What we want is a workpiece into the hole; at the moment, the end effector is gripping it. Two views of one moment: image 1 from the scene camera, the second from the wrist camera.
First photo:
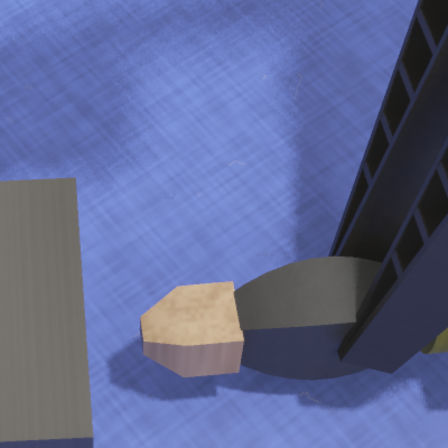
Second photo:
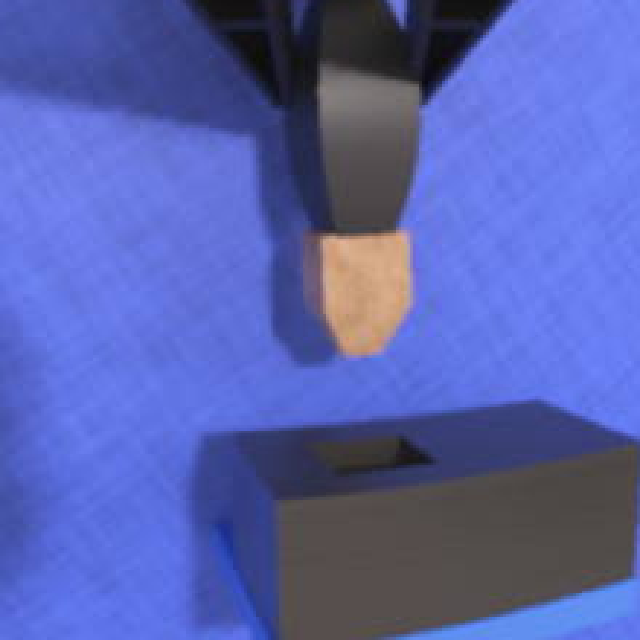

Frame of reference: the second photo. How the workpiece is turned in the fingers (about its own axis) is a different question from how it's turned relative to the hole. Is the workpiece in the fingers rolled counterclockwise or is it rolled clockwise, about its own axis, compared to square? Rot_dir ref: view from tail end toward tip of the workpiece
Counterclockwise
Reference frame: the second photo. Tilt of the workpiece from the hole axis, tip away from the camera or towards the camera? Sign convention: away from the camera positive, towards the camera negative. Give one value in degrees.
1
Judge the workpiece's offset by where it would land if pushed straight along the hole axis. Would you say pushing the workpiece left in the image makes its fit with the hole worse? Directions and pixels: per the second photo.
Yes
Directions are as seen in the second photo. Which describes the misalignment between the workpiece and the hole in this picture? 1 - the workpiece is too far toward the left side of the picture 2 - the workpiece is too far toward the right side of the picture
1
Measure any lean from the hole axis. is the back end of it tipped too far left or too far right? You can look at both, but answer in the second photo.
left
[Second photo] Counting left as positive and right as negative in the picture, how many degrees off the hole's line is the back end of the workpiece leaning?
2°
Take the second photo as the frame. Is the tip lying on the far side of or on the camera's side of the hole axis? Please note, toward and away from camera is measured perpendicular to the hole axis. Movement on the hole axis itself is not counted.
Far side
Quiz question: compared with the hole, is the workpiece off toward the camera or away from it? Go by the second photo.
Away from it
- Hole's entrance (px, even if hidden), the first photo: [80, 290]
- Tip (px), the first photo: [141, 335]
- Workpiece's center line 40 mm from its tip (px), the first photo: [330, 318]
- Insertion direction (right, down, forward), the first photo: [-1.00, 0.05, -0.01]
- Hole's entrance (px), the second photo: [371, 454]
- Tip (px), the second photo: [357, 351]
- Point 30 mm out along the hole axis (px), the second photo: [370, 253]
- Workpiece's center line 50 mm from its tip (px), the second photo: [344, 44]
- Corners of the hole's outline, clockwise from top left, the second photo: [307, 444], [400, 434], [439, 462], [337, 475]
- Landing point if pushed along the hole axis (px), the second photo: [358, 424]
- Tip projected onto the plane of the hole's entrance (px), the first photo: [81, 338]
